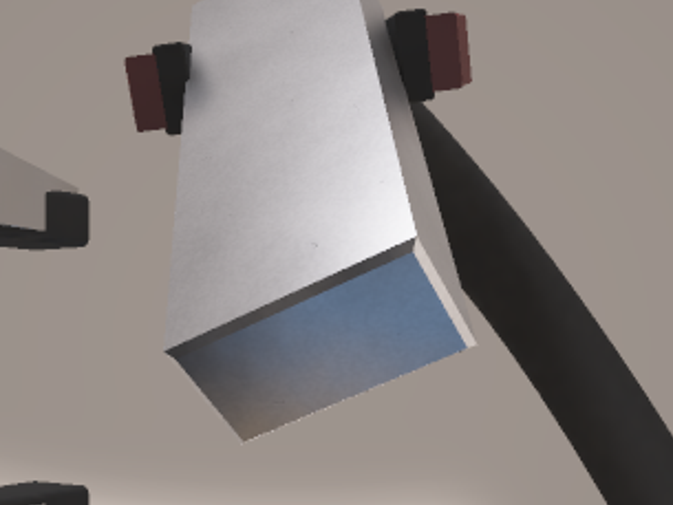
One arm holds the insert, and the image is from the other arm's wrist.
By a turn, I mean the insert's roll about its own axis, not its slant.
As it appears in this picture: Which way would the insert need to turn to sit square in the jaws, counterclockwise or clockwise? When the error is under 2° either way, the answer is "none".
clockwise
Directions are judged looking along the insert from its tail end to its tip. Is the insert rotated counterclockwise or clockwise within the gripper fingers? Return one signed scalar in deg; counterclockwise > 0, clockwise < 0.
-21
